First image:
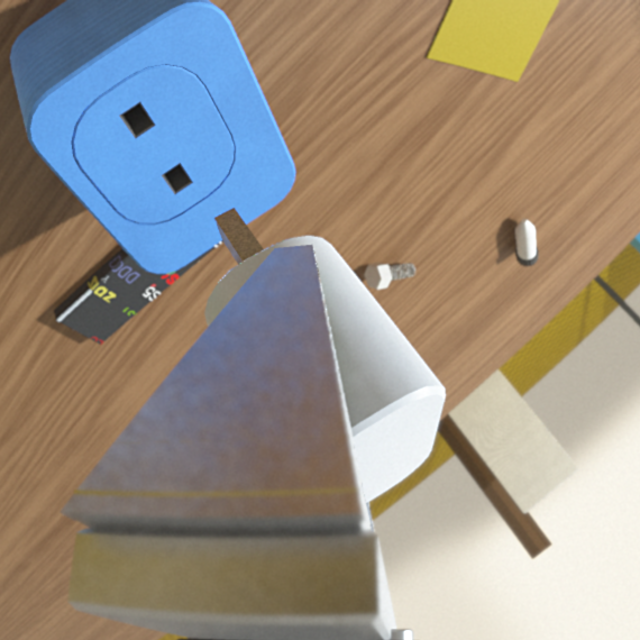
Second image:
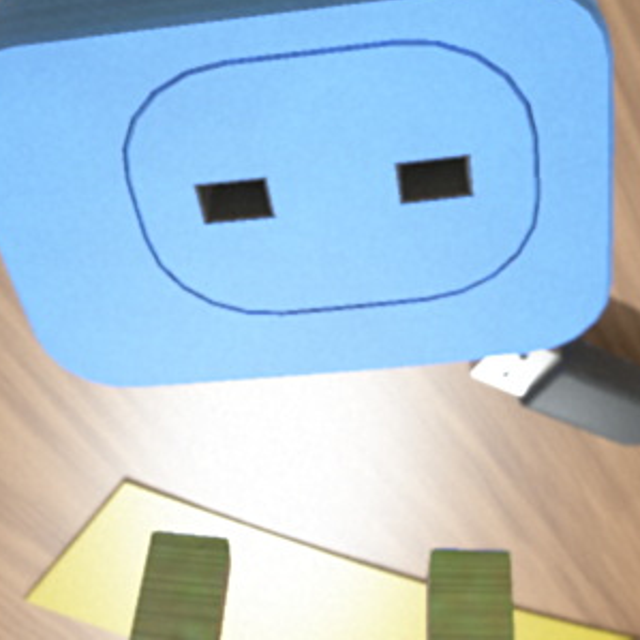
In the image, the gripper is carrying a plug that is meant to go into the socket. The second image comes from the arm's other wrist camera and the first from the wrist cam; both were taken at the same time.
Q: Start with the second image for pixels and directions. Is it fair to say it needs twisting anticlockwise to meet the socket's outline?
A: Yes
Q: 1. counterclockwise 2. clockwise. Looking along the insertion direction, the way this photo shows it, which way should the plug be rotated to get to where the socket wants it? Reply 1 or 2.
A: 1
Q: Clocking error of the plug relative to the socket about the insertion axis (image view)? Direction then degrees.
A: CW 9 deg
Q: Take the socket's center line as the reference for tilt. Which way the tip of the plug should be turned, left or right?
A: It should be turned to the left.
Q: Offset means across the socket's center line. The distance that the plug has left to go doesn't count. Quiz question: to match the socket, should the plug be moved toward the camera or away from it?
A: Toward it
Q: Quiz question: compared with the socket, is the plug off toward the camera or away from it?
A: Away from it
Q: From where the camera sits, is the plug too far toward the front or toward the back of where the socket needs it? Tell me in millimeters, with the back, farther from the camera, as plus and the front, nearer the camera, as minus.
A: +2 mm
